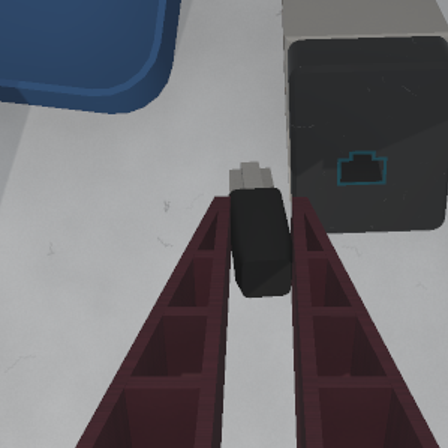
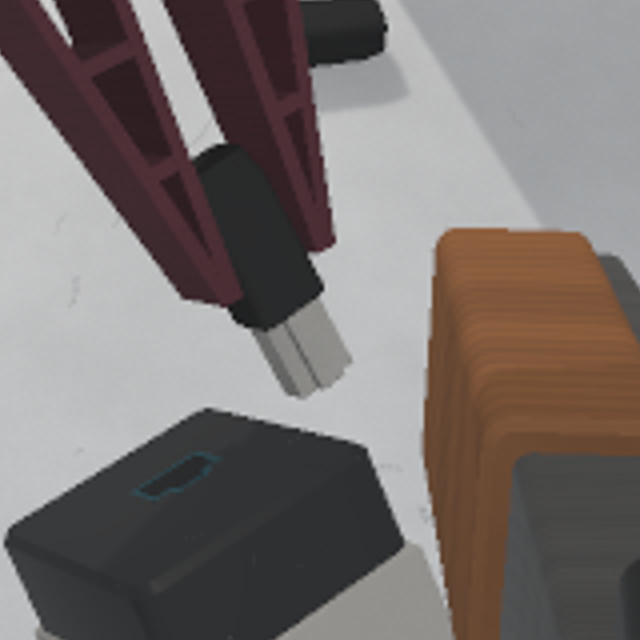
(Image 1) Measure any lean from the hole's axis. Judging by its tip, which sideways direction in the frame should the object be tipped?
Right
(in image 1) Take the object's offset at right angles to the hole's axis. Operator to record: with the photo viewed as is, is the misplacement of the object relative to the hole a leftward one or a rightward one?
Leftward
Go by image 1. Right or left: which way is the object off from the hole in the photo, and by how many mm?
Left, 32.0 mm
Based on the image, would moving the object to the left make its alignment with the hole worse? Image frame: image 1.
Yes
